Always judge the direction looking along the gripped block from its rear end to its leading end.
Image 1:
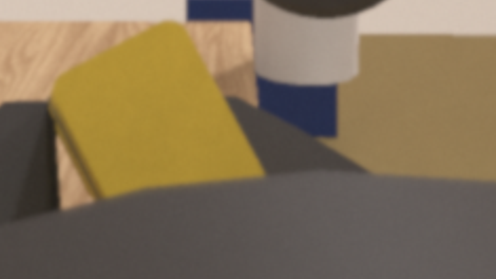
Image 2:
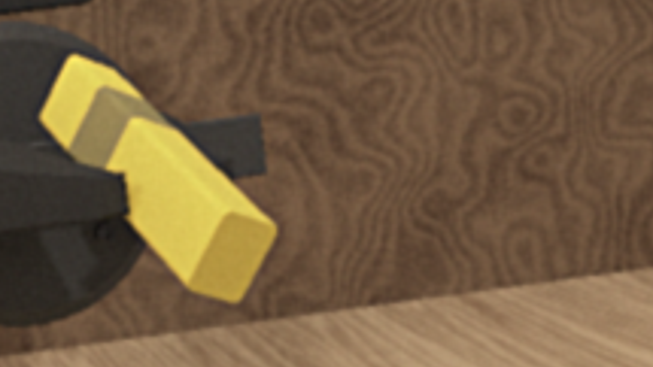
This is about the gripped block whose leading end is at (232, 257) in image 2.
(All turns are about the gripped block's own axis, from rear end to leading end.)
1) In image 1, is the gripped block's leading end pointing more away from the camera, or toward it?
away
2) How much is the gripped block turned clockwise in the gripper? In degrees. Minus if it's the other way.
-26.2
